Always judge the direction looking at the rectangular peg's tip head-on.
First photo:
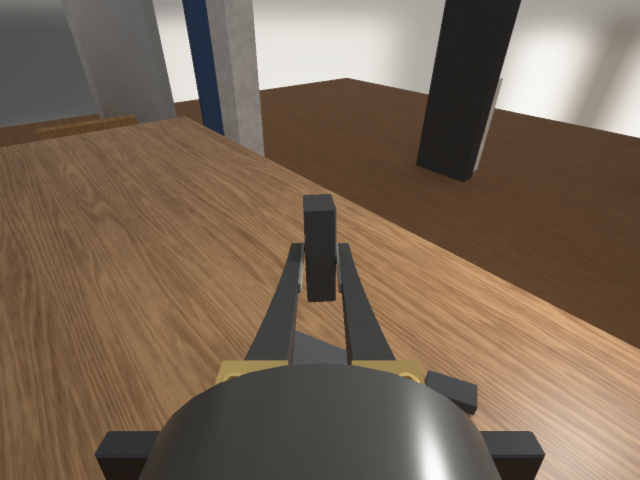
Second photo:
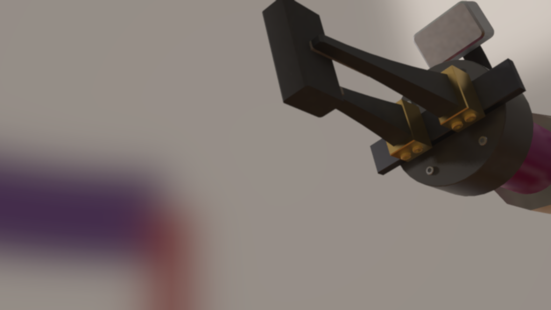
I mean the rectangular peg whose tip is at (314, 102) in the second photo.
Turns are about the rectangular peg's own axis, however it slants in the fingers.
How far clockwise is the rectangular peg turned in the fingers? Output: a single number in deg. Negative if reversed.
4
